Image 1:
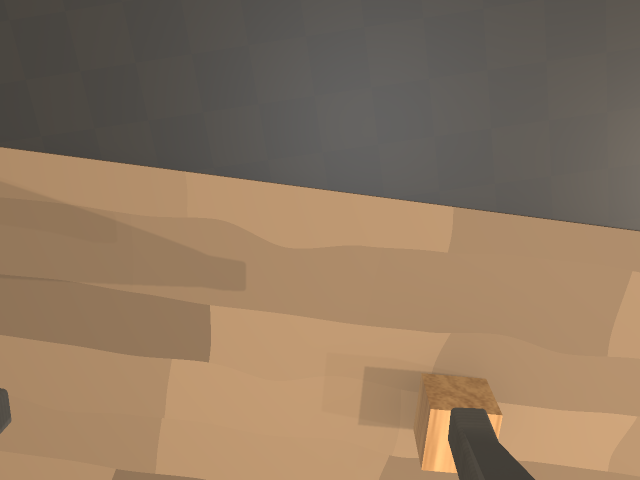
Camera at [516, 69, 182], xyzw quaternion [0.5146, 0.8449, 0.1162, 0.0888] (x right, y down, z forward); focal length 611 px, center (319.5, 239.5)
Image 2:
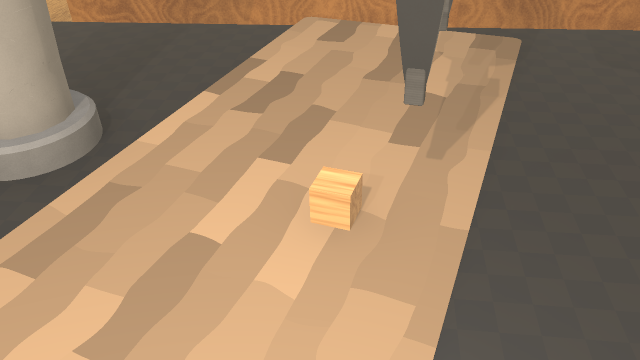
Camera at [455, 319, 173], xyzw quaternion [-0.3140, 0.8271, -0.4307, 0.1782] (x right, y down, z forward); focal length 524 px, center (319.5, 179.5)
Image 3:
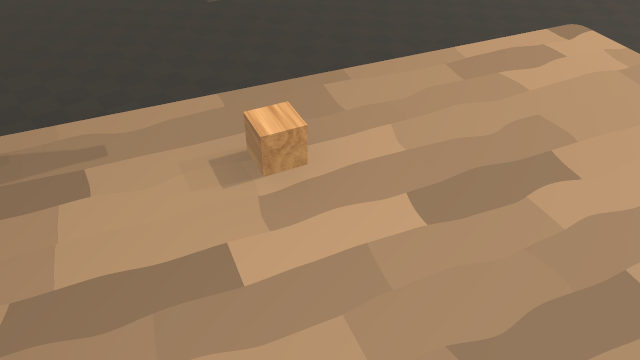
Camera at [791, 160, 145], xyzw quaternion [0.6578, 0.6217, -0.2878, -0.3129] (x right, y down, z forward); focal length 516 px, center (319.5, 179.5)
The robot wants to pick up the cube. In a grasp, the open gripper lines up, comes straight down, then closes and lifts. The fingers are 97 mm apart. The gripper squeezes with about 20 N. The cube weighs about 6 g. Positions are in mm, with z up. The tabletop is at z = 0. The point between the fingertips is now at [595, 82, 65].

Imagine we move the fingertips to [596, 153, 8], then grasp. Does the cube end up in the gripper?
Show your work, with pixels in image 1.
Open fingertips: [307, 404] and [609, 417]
Their height above the table: 8 mm
Way in: clear.
The fingers overlap it by 13 mm from their tips.
Width at the pads: 21 mm
Once gripped, the pads press on it head-on.
Weight: about 6 g
Center of mass: [454, 422], 3 mm horizontally from the middle of where it's gripped
The pads can hold that.
Answer: Yes.

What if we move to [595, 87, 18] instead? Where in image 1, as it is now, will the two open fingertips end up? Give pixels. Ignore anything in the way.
[108, 326] and [437, 339]

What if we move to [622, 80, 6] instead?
[69, 369] and [366, 381]

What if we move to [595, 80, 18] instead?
[85, 316] and [415, 329]
